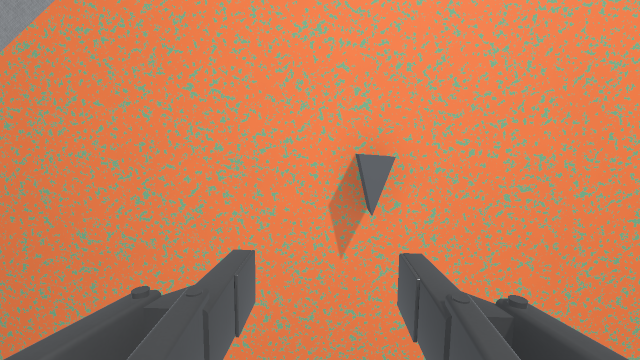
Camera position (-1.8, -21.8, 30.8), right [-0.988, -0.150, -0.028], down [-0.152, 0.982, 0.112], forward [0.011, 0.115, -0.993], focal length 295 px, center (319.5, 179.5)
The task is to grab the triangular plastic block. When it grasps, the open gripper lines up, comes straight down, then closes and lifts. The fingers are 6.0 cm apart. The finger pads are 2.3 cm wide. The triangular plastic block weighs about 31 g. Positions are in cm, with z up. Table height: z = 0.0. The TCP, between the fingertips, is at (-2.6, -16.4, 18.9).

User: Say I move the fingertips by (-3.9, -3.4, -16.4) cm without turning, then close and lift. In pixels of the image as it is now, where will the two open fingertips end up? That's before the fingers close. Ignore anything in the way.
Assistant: (341, 174) and (404, 175)

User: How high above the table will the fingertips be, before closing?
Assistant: 2.5 cm

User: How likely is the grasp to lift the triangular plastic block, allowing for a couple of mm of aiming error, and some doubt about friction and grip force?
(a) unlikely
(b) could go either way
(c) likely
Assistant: c

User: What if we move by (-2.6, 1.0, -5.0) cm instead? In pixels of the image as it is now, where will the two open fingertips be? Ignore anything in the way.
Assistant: (316, 261) and (417, 263)

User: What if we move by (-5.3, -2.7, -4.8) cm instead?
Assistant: (373, 209) and (479, 211)

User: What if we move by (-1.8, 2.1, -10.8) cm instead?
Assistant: (307, 245) and (383, 246)
